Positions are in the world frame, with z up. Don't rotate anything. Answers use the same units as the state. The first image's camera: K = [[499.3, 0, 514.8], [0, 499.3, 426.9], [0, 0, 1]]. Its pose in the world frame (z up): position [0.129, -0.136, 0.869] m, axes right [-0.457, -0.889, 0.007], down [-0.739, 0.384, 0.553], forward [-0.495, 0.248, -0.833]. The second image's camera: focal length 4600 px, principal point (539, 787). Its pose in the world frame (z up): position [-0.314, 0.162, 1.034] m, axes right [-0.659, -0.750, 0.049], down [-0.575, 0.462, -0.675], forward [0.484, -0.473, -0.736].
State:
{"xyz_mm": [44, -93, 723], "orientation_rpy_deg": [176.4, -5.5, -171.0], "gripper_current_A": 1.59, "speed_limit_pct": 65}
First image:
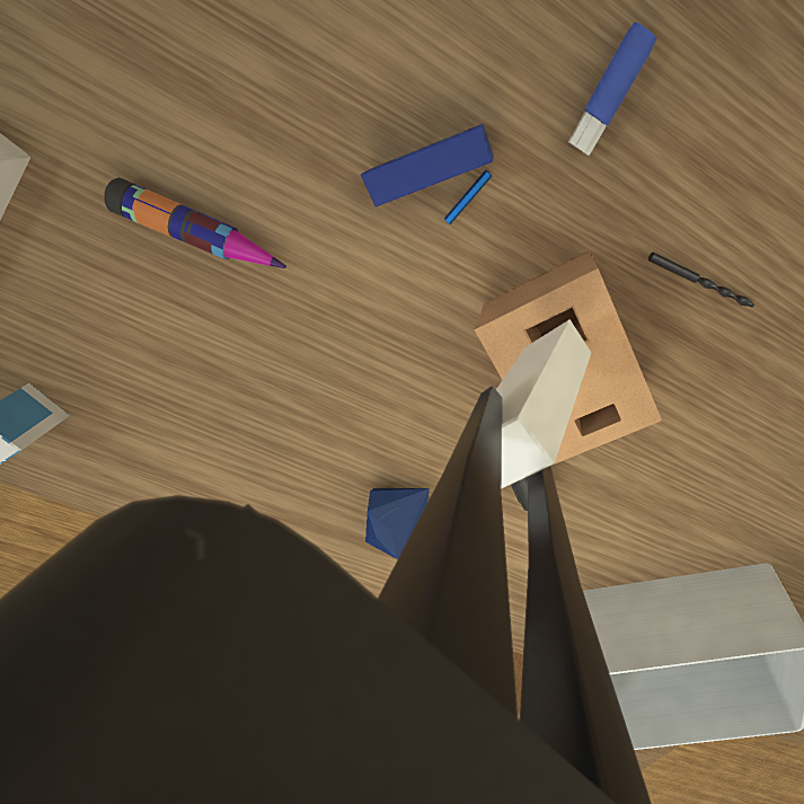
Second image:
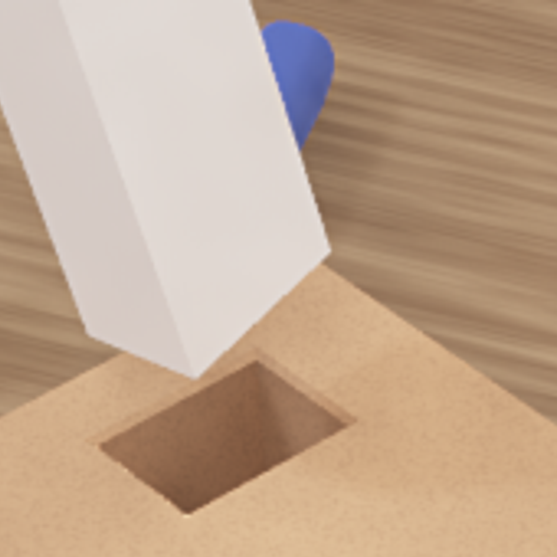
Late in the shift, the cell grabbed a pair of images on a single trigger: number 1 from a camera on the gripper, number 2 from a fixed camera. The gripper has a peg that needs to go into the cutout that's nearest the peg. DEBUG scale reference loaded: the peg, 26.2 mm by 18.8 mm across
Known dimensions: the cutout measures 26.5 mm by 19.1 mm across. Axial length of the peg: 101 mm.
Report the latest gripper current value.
1.59 A
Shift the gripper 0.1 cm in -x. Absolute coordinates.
[43, -93, 723]
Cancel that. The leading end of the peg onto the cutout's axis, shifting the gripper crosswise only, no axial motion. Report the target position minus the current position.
[0, 0, 0]
